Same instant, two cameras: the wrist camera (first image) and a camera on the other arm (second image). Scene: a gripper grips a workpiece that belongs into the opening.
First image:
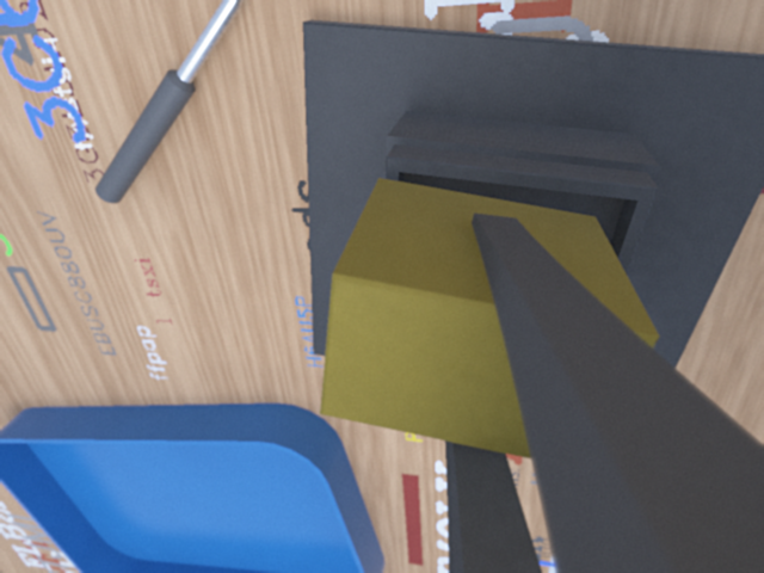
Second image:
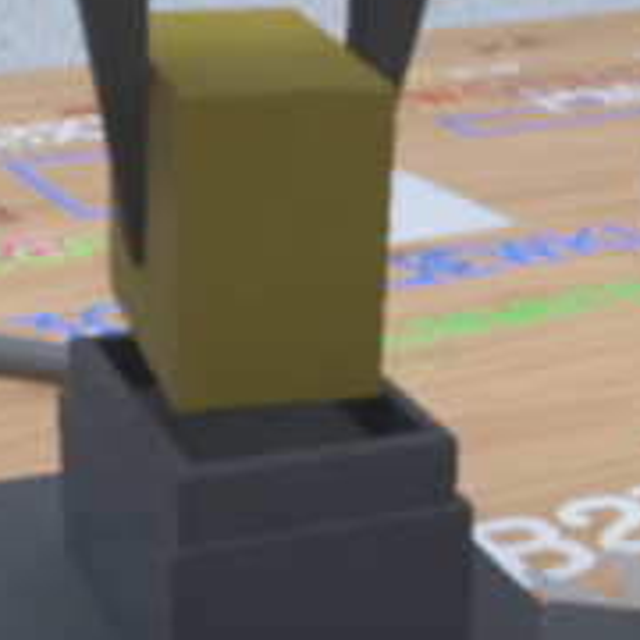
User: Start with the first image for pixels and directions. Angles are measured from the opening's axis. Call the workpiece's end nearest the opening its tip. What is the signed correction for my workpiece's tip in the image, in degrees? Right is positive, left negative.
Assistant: 3°
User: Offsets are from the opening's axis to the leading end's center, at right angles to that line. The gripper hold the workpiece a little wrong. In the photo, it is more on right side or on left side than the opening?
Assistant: Left side
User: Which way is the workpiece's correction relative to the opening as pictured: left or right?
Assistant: Right
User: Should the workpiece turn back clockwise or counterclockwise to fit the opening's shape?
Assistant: counterclockwise
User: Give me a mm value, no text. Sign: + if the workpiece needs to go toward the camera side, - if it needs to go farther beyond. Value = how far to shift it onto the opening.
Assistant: -1.2
